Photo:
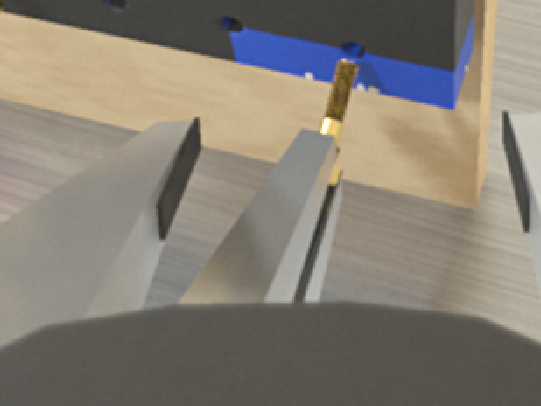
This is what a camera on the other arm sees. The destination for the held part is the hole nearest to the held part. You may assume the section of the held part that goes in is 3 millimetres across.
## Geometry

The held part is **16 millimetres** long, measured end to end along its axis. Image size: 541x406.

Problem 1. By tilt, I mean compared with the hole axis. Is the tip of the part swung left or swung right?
It's swung left.

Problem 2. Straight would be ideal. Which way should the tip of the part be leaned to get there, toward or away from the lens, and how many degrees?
Away from the lens, 21°

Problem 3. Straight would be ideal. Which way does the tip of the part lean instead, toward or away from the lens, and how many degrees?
Toward the lens, 21°

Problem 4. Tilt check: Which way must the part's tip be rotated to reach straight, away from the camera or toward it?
The tip must be rotated 21° away from the camera.
